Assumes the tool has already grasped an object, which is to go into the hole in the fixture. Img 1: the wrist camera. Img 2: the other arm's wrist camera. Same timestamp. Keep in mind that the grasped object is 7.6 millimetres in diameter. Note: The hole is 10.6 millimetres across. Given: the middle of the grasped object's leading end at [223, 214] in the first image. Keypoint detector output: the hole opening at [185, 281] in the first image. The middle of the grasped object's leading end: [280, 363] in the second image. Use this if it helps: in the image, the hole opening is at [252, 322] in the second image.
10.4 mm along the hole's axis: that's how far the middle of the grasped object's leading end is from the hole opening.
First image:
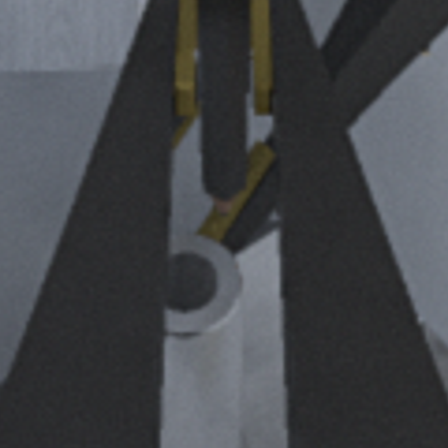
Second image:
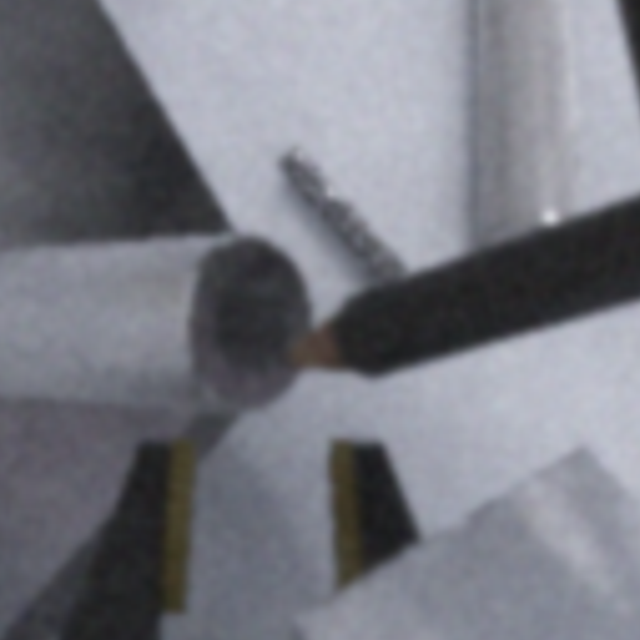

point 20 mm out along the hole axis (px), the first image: [183, 187]
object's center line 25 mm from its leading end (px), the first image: [223, 124]
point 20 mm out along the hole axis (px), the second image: [397, 322]
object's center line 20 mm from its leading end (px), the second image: [435, 313]
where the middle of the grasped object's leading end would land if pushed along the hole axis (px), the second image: [208, 361]
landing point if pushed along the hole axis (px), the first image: [223, 262]
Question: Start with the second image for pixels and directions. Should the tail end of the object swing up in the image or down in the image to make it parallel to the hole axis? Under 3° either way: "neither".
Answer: down
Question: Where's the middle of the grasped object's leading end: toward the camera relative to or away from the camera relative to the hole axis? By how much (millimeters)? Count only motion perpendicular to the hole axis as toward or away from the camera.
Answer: toward, 5.8 mm
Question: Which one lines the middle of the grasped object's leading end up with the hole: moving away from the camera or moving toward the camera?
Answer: away
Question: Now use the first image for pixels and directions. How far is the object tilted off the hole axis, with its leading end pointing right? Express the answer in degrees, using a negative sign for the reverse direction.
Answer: 0.3
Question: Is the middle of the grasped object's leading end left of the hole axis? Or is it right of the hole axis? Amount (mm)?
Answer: right, 6.1 mm
